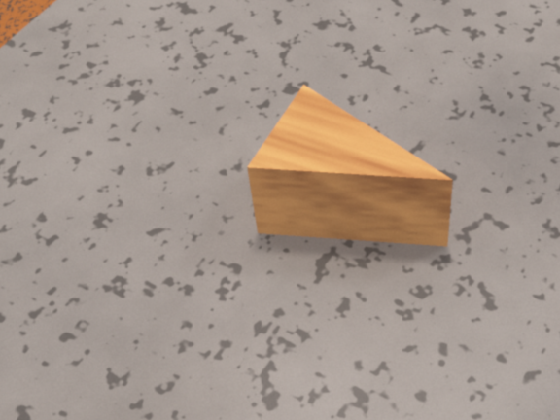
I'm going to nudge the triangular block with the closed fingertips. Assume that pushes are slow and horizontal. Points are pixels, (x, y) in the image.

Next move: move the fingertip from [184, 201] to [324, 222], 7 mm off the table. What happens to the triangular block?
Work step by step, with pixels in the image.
In the image, it goes mostly right.
The center of mass is at [334, 176]. Projected to the push's height, it's at [336, 198].
The push's line passes below the center of mass.
Pushing right, below the center of mass, turns it counterclockwise.
Answer: It slides, and turns counterclockwise by about 25° (seen from above).
